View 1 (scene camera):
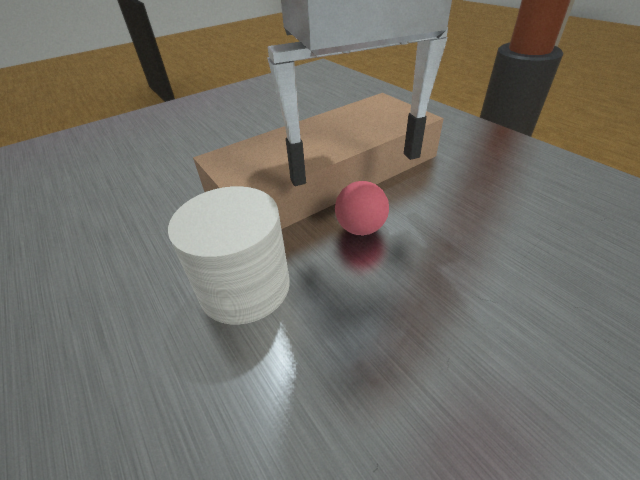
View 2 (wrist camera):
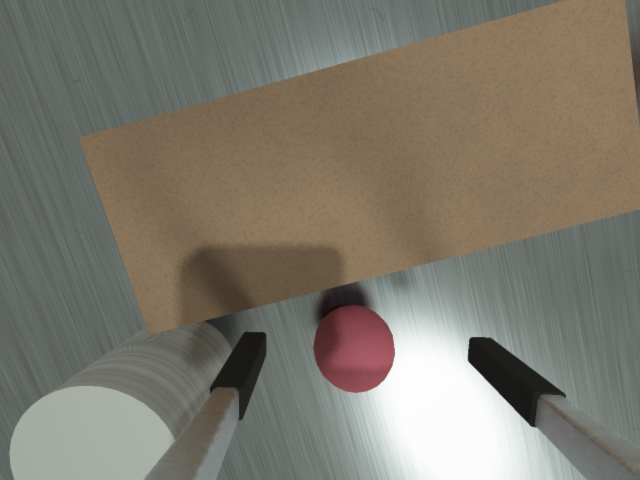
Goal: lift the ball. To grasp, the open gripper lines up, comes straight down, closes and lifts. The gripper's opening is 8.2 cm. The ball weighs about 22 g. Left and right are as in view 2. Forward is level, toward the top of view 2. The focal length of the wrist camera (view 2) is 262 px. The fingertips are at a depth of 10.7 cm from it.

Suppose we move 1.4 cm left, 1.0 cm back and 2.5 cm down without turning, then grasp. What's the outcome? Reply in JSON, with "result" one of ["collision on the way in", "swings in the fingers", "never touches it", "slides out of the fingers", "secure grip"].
{"result": "secure grip"}
